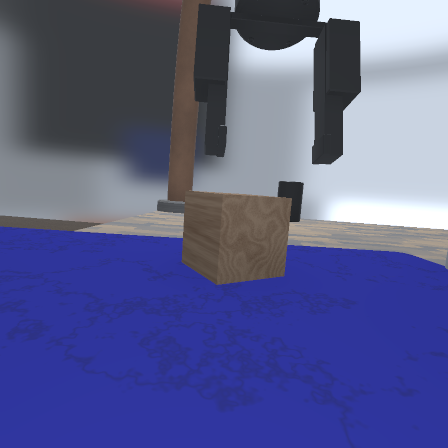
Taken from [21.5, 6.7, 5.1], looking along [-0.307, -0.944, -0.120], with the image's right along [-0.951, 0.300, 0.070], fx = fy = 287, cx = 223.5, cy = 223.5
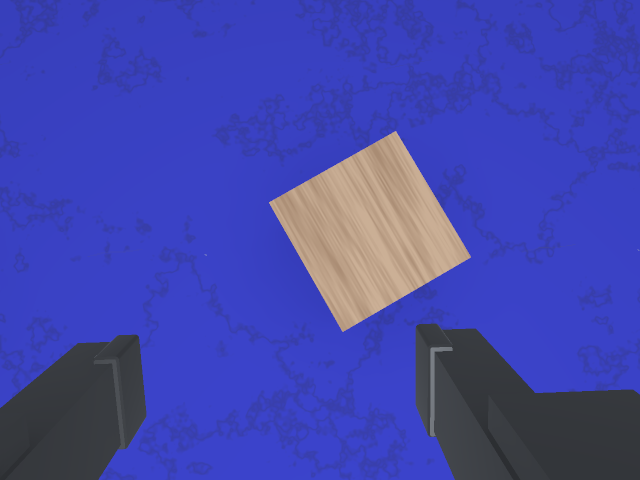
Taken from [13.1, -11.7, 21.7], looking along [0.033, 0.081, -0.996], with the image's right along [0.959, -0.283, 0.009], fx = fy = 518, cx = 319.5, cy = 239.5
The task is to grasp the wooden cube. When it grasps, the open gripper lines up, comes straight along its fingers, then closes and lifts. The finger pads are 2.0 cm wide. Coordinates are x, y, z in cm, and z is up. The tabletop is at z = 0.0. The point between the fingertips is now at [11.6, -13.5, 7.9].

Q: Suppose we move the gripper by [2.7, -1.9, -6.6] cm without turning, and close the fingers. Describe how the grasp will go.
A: The fingers miss it, and close on air.

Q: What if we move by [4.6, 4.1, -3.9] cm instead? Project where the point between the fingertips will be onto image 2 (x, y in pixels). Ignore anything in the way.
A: [383, 197]
